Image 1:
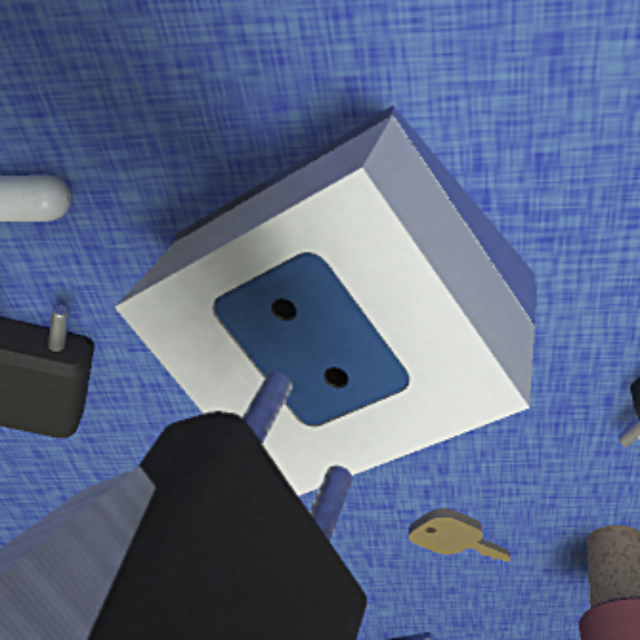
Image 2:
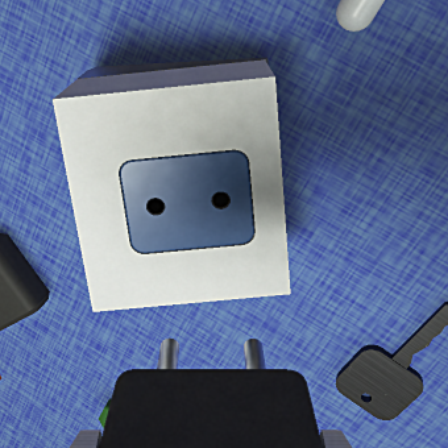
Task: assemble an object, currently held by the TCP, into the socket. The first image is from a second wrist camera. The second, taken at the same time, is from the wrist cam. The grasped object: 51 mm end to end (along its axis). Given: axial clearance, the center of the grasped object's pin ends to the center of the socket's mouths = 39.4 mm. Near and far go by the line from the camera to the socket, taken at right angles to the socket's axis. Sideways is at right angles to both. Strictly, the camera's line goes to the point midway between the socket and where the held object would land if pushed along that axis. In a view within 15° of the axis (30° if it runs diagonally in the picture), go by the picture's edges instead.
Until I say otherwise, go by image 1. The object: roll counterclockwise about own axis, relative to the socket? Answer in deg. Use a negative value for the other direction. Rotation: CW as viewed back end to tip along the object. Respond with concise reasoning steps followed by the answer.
Across its tip, its midline runs from [272, 371] to [346, 483]
Matched to the socket, that would run from [266, 373] to [352, 481]
So it's rolled about 6° clockwise
So: -6
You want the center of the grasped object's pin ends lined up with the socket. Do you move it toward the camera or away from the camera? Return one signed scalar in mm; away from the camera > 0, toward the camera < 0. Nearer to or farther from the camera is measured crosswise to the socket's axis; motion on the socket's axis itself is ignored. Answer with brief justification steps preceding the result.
Image 1: tip at [310, 428], socket at [310, 344]
Image 2: tip at [211, 345], socket at [188, 203]
Let g be the gap along the axis, d the offset away from image 1's camera, and s the offset to the right in image 1
s ≈ 6.3 mm
In image 1 it looks 11.4 mm out along the axis: 0.64 g + 0.77 d - 0.02 s = 11.4
In image 2 it looks 31.6 mm out along the axis: 0.41 g - 0.64 d + 0.65 s = 31.6
Solving: g = 39.4 mm, d = -17.8 mm
So: 17.8
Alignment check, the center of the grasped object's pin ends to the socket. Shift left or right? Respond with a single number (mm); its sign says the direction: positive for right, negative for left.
-6.3
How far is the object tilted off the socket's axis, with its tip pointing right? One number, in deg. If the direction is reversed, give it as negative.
2
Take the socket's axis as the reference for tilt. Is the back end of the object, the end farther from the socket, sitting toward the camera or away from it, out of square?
Away from it
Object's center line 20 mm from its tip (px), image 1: [260, 534]
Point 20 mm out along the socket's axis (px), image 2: [185, 235]
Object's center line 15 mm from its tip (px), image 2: [211, 390]
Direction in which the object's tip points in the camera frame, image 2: [0.00, -0.23, 0.97]
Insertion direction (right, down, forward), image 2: [0.00, -0.28, 0.96]
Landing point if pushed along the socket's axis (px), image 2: [211, 258]
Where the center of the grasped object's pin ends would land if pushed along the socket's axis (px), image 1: [367, 292]
